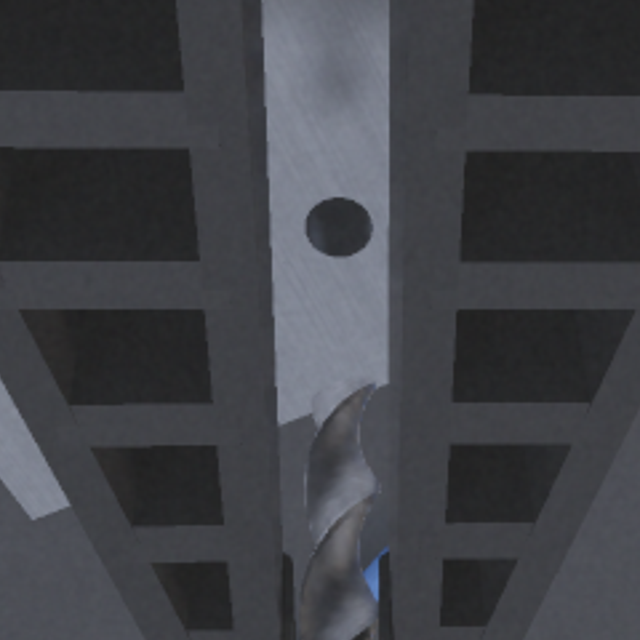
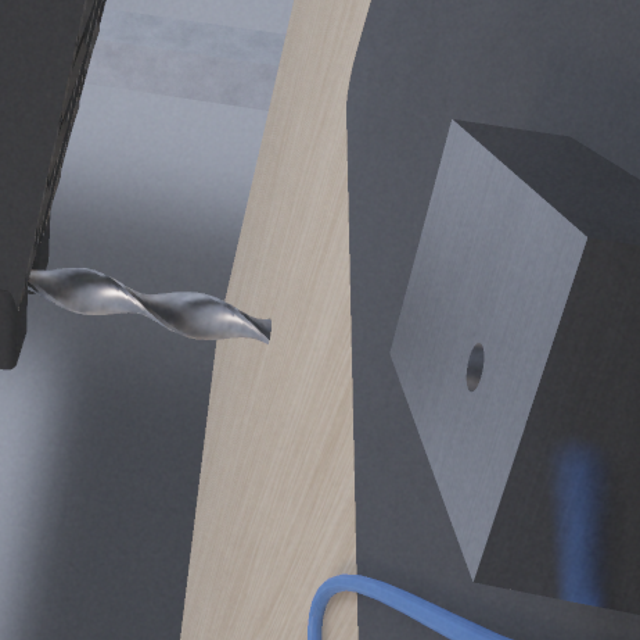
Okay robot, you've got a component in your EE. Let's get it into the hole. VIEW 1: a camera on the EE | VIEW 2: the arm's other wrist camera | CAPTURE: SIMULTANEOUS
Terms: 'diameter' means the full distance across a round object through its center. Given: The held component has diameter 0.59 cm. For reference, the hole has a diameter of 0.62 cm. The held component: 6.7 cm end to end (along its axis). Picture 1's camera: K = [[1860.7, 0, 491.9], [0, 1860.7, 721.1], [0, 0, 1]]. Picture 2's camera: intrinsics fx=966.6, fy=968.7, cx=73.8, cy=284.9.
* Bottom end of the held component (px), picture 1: [343, 394]
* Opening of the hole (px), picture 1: [339, 227]
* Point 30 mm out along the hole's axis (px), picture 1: [343, 427]
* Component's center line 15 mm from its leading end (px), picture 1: [341, 505]
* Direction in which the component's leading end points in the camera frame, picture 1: [-0.05, -0.69, 0.72]
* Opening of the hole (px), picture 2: [475, 367]
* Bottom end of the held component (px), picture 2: [268, 331]
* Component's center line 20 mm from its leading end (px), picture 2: [115, 297]
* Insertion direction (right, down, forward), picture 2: [0.98, 0.17, -0.10]
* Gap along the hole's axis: 26 mm
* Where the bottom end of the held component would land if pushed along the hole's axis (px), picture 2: [475, 367]
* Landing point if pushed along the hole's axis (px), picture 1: [339, 227]
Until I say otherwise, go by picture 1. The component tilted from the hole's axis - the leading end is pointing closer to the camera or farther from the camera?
Farther
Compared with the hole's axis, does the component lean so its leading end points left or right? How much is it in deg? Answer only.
1° right
